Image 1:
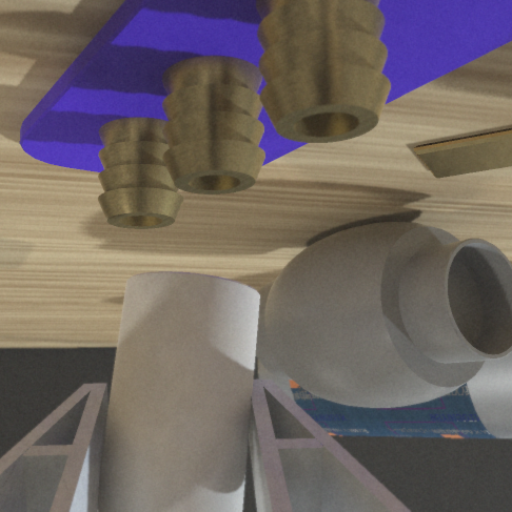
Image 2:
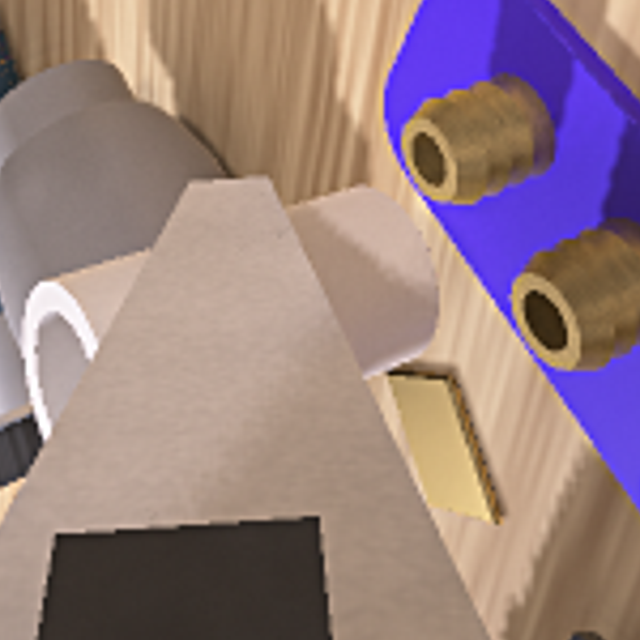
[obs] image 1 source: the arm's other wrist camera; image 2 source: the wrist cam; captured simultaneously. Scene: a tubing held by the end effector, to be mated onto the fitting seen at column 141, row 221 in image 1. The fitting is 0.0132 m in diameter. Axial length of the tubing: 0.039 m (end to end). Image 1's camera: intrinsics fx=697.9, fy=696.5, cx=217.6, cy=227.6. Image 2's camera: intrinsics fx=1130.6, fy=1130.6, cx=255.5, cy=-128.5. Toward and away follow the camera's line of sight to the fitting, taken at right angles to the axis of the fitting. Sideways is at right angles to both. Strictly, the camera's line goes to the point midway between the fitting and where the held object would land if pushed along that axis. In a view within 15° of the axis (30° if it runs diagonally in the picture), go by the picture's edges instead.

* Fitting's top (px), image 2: (428, 159)
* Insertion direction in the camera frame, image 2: [0.85, -0.18, 0.49]
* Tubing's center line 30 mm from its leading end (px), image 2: (147, 356)
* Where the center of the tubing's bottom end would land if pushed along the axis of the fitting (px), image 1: (192, 211)
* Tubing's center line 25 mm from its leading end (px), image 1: (172, 474)
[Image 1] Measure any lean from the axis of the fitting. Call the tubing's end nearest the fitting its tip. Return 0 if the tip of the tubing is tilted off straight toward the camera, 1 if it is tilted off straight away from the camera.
1
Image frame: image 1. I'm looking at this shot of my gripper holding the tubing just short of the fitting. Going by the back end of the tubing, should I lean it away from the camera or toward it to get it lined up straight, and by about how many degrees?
Away from the camera, 4°
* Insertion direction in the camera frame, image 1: [-0.02, -0.97, 0.24]
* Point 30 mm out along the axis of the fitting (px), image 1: (140, 425)
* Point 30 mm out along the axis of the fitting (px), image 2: (208, 245)
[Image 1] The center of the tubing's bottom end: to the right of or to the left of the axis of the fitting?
Right
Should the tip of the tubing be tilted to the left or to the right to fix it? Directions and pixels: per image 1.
The tip should be tilted to the left.
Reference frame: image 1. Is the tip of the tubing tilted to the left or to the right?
The tip is tilted to the right.
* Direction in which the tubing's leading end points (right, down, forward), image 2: [0.81, -0.07, 0.58]
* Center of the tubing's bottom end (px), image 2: (380, 271)
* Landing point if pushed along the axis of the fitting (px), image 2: (457, 237)
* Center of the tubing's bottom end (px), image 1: (193, 288)
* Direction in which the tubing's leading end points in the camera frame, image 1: [0.10, -0.95, 0.31]
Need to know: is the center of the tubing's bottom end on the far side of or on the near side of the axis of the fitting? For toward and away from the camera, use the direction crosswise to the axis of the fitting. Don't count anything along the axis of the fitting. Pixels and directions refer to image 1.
Near side
